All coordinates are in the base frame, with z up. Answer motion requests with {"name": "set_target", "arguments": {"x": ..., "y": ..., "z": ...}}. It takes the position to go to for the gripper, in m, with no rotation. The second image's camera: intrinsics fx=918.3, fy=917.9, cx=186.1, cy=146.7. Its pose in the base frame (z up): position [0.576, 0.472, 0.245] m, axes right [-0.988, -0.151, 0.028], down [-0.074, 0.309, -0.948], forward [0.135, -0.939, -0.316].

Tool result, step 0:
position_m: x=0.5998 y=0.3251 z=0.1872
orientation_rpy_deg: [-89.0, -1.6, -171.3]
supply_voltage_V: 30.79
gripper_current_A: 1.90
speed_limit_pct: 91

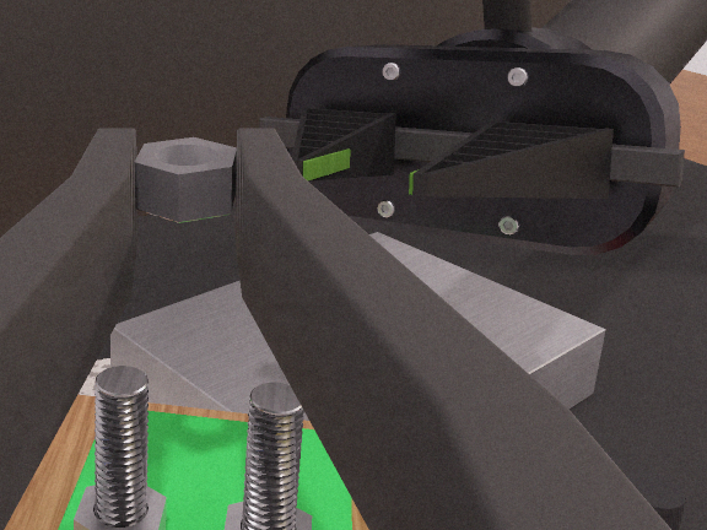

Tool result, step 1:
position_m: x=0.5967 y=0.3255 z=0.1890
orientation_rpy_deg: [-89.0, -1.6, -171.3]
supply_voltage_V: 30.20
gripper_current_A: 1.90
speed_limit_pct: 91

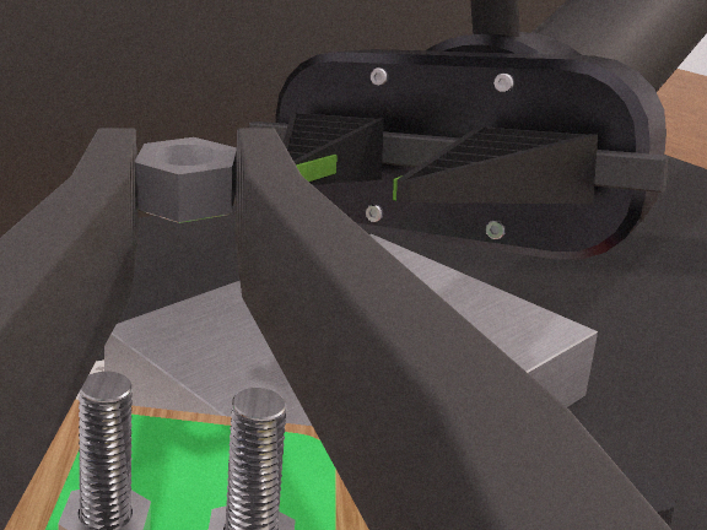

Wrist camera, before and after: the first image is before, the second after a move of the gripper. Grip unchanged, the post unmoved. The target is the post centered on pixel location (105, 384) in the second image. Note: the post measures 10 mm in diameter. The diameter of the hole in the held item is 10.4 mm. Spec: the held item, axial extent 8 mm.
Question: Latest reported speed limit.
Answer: 91%
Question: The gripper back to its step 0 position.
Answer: {"name": "set_target", "arguments": {"x": 0.5998, "y": 0.3251, "z": 0.1872}}
